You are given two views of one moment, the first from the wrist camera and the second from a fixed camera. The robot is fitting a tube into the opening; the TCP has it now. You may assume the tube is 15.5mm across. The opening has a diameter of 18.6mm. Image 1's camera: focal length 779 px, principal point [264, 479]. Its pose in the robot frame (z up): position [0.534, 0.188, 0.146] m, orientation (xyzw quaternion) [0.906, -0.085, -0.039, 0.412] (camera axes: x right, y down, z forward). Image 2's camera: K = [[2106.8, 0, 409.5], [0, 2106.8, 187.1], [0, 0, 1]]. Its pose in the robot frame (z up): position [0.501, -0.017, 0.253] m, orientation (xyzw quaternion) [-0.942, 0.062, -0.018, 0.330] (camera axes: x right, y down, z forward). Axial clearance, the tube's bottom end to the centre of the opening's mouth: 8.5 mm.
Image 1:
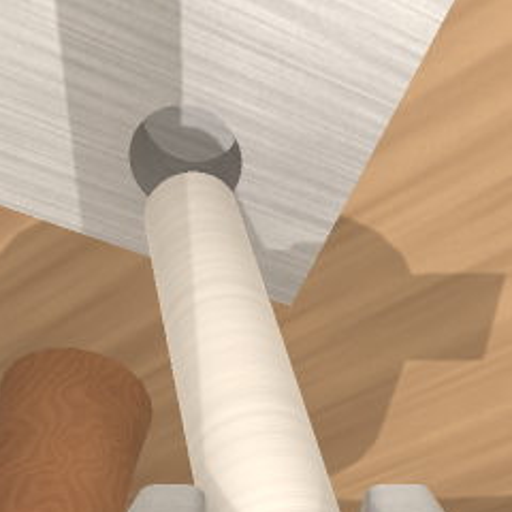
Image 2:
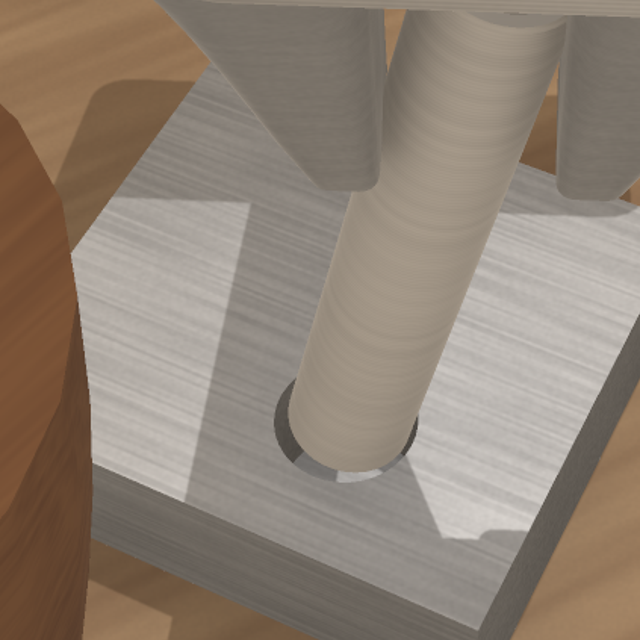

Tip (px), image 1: [191, 216]
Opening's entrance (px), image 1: [185, 162]
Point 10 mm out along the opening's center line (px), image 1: [181, 193]
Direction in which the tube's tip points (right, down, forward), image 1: [-0.20, -0.76, 0.62]
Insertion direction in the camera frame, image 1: [0.00, -0.75, 0.66]
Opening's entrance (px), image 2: [346, 419]
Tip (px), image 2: [349, 417]
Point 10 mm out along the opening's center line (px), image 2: [343, 376]
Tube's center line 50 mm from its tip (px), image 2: [430, 184]
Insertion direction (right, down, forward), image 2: [0.01, 0.62, 0.78]
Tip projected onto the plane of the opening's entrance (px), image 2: [351, 452]
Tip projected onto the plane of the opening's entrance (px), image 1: [194, 190]
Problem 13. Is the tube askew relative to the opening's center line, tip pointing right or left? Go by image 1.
Left
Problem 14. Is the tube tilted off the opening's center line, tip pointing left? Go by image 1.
Yes
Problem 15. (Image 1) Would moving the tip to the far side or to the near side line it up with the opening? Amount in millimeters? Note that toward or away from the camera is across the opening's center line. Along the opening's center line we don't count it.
Near side, 5 mm
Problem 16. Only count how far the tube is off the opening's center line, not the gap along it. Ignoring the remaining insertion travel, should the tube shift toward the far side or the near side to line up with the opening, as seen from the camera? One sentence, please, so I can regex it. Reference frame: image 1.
It should shift toward the near side.
